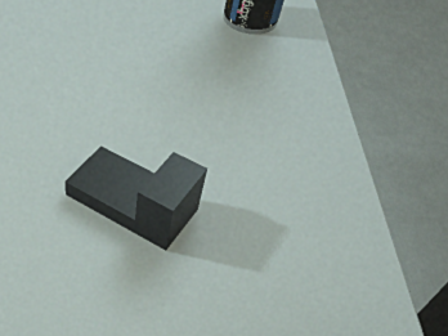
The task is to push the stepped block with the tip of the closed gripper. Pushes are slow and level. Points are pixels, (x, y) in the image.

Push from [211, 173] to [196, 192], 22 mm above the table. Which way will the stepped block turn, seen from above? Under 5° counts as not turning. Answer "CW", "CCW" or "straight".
CW
